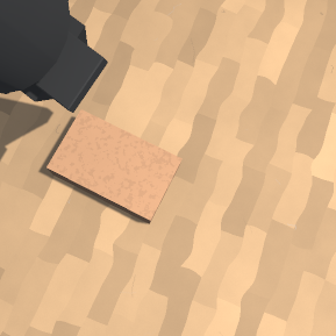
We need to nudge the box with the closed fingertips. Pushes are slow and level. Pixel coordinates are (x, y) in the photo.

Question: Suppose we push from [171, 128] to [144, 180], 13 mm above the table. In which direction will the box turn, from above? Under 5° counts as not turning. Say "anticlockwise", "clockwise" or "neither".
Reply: clockwise
